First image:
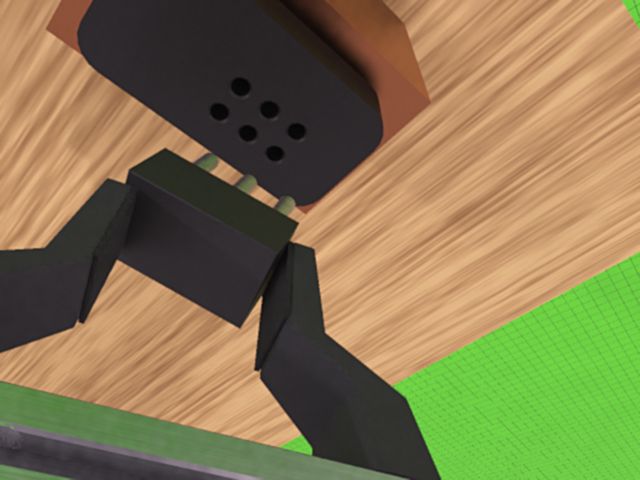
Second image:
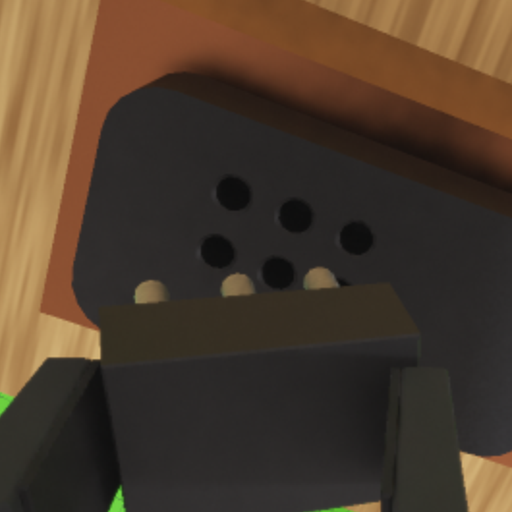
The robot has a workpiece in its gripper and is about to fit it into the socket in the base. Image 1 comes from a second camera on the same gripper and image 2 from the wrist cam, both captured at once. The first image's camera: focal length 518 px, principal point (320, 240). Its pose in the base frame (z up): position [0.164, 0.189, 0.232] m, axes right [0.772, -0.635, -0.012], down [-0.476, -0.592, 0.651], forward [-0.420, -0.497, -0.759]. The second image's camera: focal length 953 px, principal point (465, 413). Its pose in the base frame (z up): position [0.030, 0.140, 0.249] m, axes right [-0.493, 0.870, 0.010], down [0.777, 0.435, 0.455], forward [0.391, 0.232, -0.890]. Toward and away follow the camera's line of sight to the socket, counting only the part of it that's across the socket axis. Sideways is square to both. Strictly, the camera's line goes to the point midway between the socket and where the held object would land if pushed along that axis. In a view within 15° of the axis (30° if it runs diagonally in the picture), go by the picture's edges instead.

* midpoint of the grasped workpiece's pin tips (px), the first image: (241, 199)
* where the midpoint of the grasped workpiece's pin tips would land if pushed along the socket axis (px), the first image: (257, 125)
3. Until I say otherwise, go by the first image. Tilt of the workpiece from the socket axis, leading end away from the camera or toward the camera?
away
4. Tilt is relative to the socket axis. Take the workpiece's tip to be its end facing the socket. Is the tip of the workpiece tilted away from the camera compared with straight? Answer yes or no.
yes
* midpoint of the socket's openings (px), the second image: (285, 246)
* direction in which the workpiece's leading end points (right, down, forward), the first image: [0.26, -0.46, 0.85]
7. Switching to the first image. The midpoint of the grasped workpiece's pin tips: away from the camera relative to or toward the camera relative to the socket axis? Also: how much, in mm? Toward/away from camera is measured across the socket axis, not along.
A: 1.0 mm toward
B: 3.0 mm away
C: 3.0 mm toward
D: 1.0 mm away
D
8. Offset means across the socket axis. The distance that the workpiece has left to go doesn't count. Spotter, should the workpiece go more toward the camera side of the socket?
Yes
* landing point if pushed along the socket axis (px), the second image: (285, 241)
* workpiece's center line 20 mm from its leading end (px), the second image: (260, 391)
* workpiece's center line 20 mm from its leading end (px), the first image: (209, 231)
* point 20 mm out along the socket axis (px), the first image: (251, 154)
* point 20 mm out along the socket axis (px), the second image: (267, 281)
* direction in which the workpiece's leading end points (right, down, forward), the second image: [-0.32, -0.52, 0.79]
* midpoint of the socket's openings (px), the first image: (258, 123)
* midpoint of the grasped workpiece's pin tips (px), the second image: (240, 325)
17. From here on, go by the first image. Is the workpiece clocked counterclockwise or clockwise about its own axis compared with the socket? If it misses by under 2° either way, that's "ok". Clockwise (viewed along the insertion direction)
counterclockwise
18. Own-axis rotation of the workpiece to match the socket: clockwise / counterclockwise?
clockwise
